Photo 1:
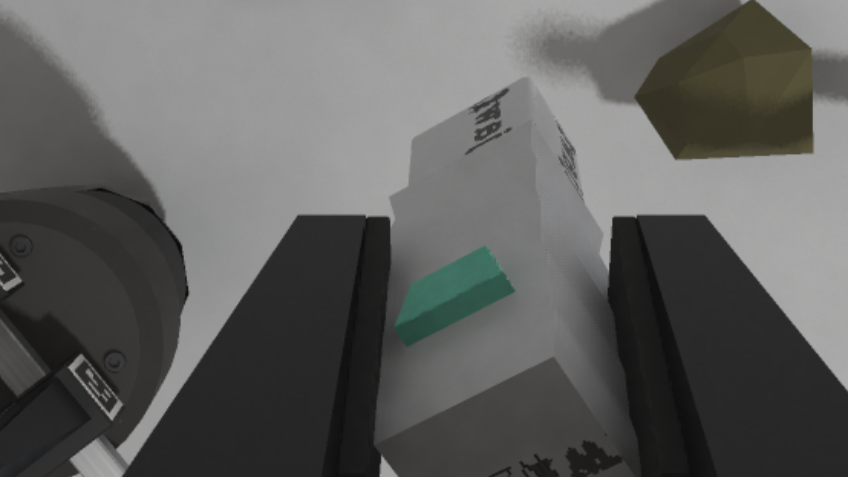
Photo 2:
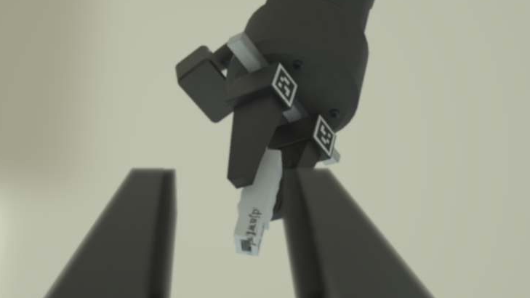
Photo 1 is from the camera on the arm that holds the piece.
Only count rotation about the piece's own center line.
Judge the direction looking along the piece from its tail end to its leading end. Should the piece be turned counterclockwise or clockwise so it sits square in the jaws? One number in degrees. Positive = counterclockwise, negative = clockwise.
-31

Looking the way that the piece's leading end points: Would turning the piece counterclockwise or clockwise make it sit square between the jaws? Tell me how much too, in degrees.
Clockwise, 31°

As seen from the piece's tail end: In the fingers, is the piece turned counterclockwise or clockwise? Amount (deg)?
Counterclockwise, 31°

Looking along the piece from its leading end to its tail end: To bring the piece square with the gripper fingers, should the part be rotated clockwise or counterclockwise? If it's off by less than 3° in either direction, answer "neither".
Counterclockwise
